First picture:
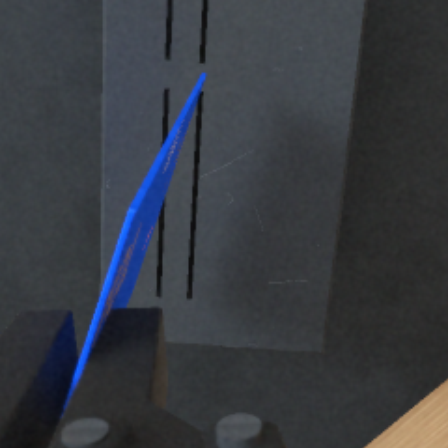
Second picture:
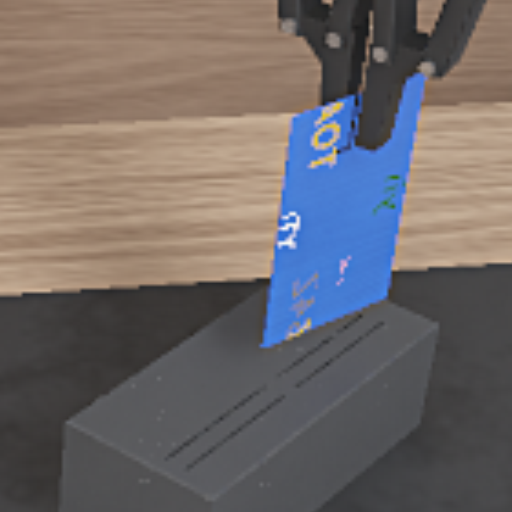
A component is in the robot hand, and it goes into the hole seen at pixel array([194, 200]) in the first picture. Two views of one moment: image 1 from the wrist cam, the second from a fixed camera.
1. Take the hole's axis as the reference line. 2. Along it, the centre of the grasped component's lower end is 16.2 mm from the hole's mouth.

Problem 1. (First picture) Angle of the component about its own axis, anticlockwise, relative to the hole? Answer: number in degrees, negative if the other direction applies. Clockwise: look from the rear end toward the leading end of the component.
-15

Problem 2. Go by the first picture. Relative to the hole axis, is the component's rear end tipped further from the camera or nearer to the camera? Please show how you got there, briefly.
If it were straight, the component would be seen about 22° from end-on
It's seen about 20° from end-on
Its rear end leans 22 - 20 = 2° nearer to the camera, so its leading end points further from the camera
=> Nearer

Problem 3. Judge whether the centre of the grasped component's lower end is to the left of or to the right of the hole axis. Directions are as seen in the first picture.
Left

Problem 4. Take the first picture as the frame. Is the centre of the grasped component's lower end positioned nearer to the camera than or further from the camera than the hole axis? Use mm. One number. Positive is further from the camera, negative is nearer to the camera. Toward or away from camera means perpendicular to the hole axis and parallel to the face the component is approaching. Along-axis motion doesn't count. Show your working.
The first picture: leading end at (166, 187), hole at (194, 200)
The second picture: leading end at (325, 322), hole at (320, 345)
Let g be the gap along the axis, d the offset away from the first picture's camera, and s the offset to the right in the first picture
s ≈ -7.2 mm
In the first picture it looks -1.3 mm out along the axis: 0.37 g + 0.93 d + 0.04 s = -1.3
In the second picture it looks 7.7 mm out along the axis: 0.83 g + 0.41 d + 0.37 s = 7.7
Solving: g = 16.2 mm, d = -7.5 mm
=> -7.5

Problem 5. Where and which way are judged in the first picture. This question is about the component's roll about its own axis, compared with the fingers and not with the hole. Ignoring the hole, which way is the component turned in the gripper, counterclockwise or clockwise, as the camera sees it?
It's turned clockwise in the gripper.

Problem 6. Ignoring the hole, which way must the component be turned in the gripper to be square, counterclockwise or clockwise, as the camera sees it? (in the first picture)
It must be turned counterclockwise in the gripper.
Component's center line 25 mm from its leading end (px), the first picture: (148, 227)
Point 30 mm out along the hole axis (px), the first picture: (181, 252)
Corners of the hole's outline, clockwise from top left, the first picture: (197, 95), (203, 96), (191, 296), (186, 295)
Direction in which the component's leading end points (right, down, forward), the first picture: [-0.02, -0.34, 0.94]
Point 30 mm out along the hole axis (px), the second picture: (332, 270)
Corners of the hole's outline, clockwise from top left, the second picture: (275, 376), (360, 314), (363, 315), (279, 377)
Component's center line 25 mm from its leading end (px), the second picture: (334, 259)
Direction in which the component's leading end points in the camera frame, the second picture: [-0.02, 0.78, 0.63]
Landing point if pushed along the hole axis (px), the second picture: (318, 362)
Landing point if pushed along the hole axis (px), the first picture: (174, 163)
